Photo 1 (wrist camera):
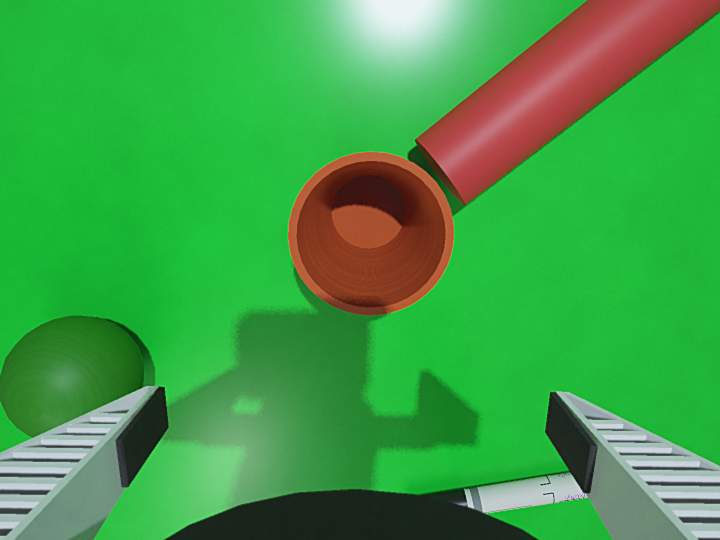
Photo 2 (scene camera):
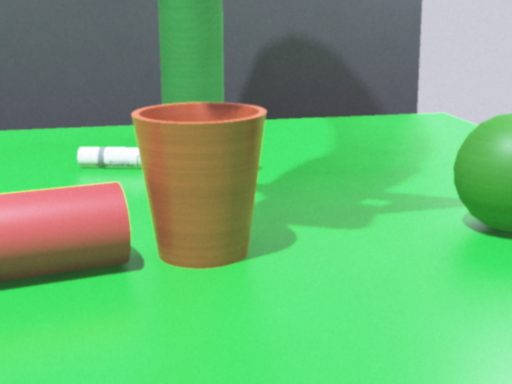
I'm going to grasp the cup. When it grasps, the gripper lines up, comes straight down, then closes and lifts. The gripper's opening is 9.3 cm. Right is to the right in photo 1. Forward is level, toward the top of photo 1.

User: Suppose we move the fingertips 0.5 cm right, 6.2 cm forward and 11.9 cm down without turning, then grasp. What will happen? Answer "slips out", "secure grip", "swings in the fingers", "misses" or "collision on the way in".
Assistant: slips out
